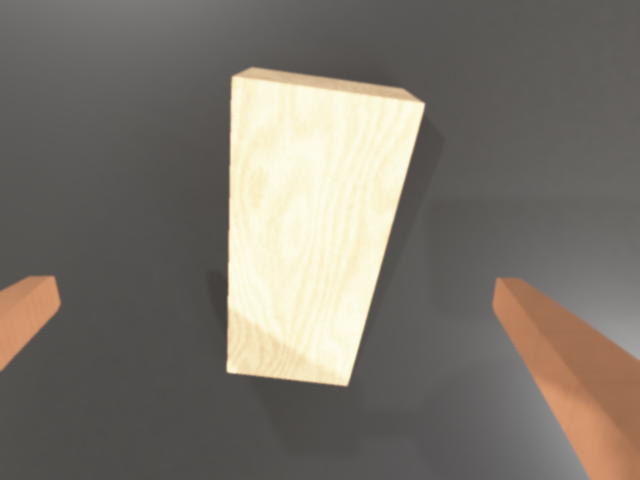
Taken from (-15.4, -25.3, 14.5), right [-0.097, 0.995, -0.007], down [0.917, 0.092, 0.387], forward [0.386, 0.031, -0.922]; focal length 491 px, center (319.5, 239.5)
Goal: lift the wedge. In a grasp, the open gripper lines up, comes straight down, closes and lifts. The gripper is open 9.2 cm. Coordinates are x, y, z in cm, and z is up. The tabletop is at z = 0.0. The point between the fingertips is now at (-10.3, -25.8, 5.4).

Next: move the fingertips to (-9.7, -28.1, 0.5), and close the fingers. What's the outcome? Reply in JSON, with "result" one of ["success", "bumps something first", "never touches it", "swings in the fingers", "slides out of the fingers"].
{"result": "bumps something first"}
